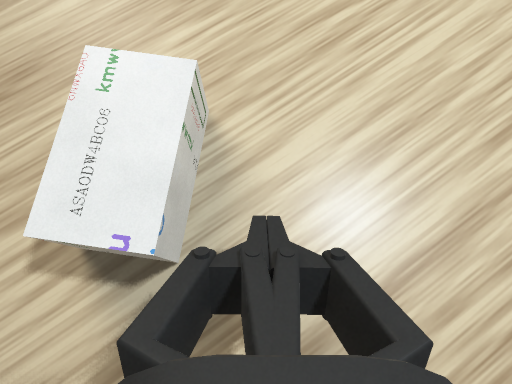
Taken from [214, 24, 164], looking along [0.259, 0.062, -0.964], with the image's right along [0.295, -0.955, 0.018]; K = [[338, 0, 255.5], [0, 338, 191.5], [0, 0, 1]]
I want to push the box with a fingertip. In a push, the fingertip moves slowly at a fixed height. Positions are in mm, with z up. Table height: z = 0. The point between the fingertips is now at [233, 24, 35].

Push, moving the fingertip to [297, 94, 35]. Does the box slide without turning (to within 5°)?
No.

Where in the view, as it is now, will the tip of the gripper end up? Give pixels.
[155, 53]
